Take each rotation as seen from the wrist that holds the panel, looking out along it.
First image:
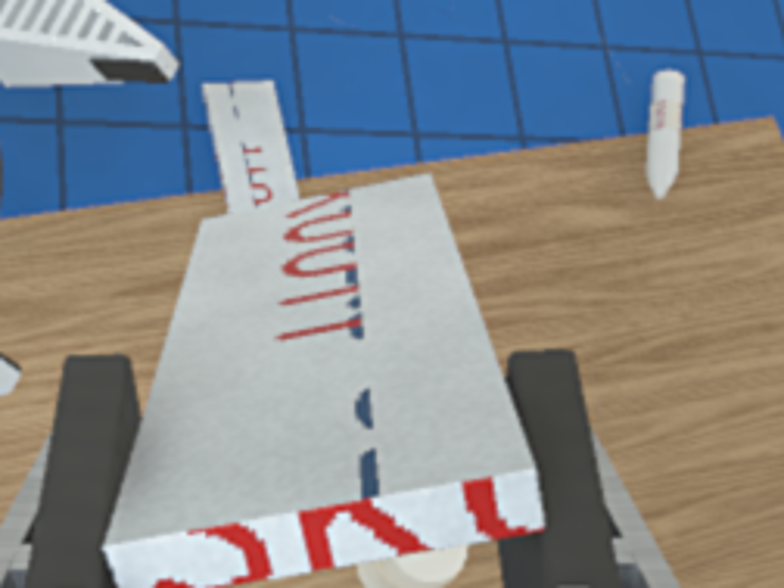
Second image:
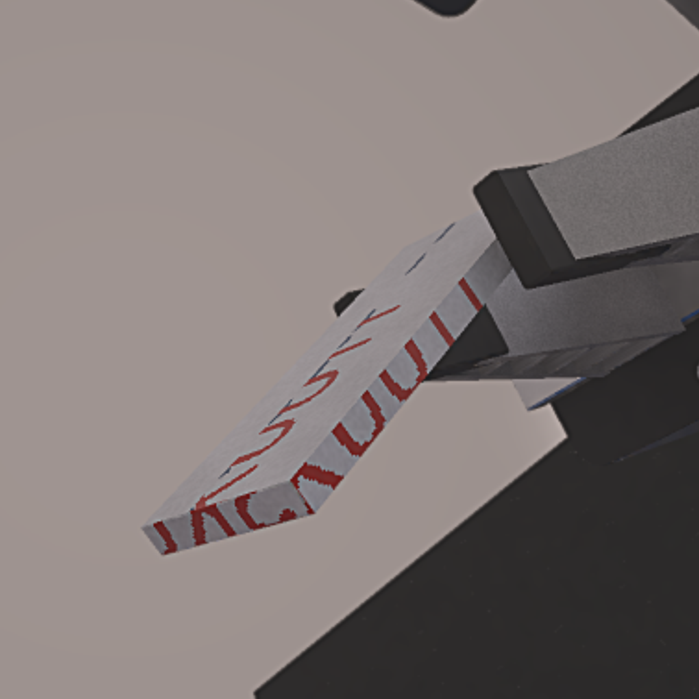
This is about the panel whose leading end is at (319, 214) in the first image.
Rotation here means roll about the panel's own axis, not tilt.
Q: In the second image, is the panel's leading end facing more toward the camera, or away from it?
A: toward
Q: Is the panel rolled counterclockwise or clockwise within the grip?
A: counterclockwise
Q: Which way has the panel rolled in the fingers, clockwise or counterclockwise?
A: counterclockwise
